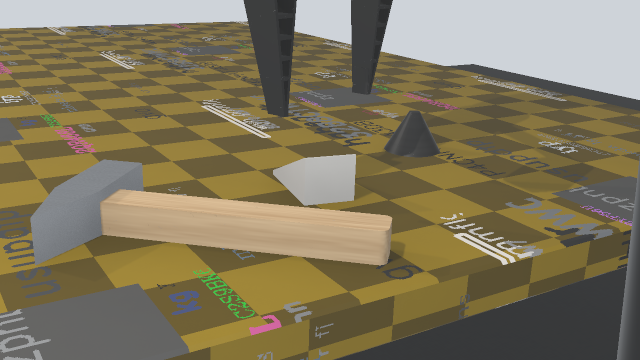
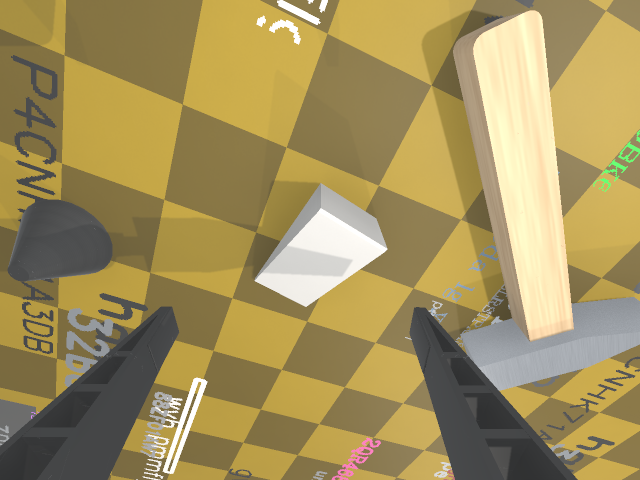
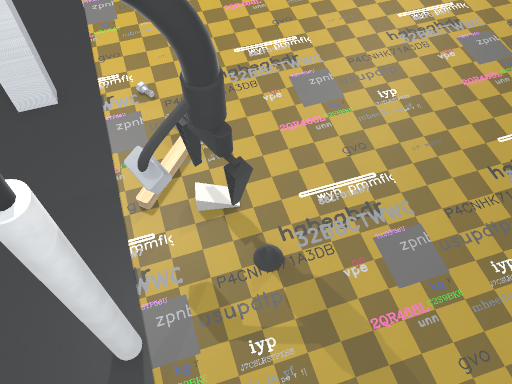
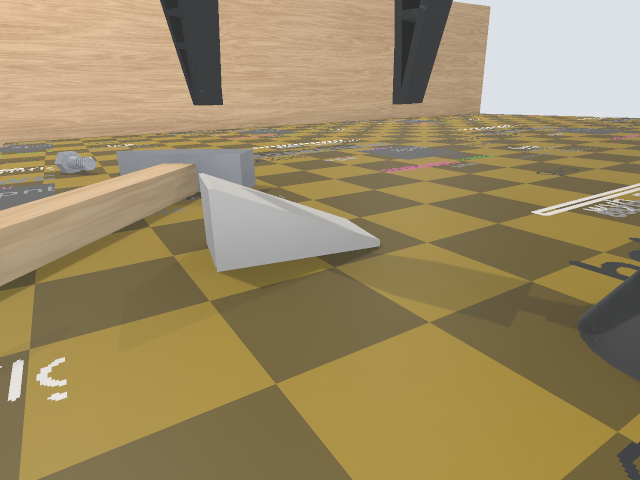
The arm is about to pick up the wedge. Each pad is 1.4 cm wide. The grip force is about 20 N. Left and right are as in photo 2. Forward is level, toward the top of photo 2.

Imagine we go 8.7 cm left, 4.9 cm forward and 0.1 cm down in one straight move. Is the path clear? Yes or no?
Yes
